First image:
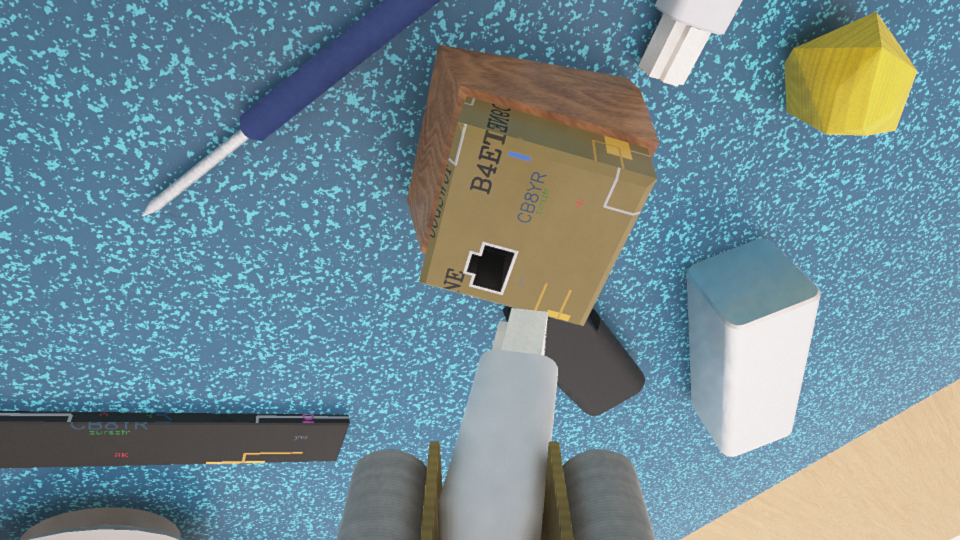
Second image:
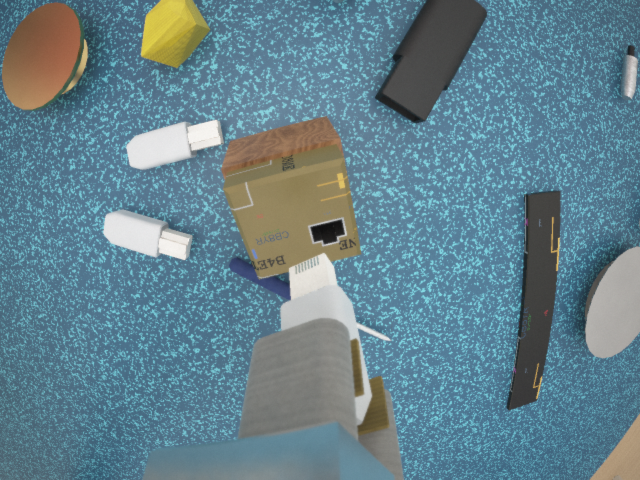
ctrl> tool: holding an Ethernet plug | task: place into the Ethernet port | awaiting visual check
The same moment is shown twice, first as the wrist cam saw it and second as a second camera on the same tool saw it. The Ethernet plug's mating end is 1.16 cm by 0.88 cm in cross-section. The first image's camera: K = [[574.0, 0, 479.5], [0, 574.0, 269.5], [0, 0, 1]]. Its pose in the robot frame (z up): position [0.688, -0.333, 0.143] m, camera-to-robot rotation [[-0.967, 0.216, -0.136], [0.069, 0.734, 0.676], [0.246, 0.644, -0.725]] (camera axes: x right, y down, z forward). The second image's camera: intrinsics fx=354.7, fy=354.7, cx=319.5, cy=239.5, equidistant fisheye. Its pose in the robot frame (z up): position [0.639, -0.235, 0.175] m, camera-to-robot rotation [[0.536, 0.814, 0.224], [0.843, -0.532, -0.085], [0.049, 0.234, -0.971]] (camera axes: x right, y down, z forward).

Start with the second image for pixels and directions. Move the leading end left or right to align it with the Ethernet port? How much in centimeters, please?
Right, 0.79 cm
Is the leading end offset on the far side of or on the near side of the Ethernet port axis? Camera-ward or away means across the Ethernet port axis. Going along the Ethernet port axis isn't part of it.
Near side
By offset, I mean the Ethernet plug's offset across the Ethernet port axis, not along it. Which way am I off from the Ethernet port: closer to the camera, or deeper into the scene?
Closer to the camera.
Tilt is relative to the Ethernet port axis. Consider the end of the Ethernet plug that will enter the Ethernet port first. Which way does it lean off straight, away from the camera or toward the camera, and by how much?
Toward the camera, 6°
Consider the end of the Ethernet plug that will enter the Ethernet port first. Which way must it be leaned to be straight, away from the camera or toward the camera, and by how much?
Away from the camera, 6°
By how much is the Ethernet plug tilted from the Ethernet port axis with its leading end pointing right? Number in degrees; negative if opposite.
+2
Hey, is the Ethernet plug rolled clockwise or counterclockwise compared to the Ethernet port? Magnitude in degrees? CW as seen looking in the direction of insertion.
Counterclockwise, 15°
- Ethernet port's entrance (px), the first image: (493, 269)
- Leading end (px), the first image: (528, 334)
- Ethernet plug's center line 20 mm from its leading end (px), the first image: (513, 412)
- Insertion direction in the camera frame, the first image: [0.10, -0.59, 0.80]
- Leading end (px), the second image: (311, 266)
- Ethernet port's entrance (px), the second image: (327, 230)
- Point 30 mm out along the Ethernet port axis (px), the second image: (342, 283)
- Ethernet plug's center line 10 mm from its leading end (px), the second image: (314, 292)
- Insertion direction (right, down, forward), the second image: [-0.13, -0.55, 0.82]
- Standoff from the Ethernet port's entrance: 2.76 cm
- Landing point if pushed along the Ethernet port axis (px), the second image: (303, 219)
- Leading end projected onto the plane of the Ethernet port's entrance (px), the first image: (532, 250)
